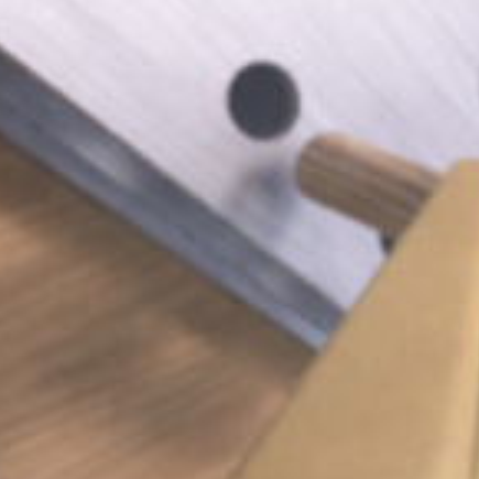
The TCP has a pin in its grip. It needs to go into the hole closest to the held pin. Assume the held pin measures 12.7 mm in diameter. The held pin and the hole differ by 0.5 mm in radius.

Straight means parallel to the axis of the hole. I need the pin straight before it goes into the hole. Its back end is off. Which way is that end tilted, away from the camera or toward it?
Away from the camera.
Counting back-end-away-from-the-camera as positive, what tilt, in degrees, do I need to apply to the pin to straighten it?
-3 degrees
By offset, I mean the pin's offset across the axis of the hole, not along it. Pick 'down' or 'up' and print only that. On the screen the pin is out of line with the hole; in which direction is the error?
down
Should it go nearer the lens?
Yes
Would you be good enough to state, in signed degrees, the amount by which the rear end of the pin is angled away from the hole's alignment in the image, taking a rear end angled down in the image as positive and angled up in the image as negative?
+10°
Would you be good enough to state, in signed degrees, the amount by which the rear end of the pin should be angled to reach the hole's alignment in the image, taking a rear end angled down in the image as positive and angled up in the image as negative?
-10°
